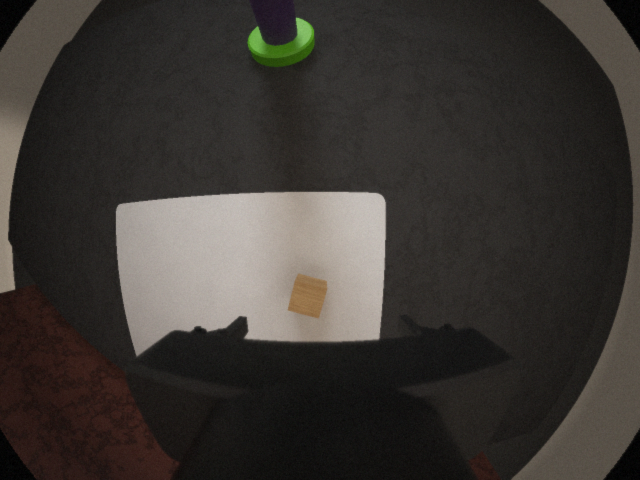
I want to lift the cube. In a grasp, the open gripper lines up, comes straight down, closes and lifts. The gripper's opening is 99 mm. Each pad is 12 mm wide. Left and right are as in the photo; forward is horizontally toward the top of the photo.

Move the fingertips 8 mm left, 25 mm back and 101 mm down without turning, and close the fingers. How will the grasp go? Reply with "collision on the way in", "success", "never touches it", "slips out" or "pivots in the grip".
success

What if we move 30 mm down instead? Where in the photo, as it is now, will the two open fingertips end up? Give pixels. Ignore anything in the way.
[259, 308] and [386, 307]

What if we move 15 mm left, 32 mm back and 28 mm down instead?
[244, 344] and [365, 345]

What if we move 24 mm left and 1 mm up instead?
[214, 321] and [362, 325]

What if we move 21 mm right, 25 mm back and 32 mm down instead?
[287, 337] and [406, 332]

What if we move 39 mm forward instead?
[243, 266] and [402, 264]

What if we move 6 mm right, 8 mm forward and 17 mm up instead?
[247, 323] and [416, 320]

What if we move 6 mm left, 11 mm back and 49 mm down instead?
[259, 312] and [373, 312]

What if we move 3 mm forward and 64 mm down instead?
[268, 293] and [376, 292]
